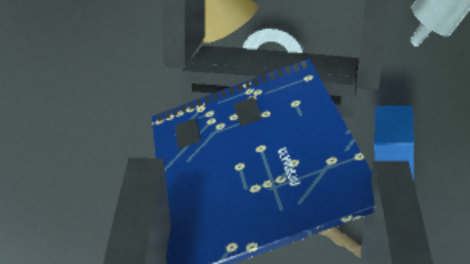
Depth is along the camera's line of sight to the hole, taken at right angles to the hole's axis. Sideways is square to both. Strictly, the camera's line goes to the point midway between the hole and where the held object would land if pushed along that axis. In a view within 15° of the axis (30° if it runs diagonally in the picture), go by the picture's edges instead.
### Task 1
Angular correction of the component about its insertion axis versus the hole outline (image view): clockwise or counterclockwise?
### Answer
clockwise
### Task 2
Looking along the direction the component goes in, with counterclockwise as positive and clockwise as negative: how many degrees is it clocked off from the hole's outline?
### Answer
19°
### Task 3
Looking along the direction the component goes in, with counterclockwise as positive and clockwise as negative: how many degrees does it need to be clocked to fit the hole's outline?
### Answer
-19°
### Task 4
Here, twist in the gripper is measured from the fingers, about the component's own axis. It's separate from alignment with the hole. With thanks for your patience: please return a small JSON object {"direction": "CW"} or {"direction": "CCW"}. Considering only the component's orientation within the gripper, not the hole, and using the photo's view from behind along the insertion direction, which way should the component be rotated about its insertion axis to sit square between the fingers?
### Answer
{"direction": "CW"}
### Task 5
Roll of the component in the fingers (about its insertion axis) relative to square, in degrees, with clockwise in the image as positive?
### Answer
-18°
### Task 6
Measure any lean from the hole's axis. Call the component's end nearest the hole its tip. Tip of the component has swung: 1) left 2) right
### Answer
1
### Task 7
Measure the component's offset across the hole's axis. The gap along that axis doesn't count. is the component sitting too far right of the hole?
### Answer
no
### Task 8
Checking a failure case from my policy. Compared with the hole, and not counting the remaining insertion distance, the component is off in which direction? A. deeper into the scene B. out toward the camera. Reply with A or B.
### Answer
B
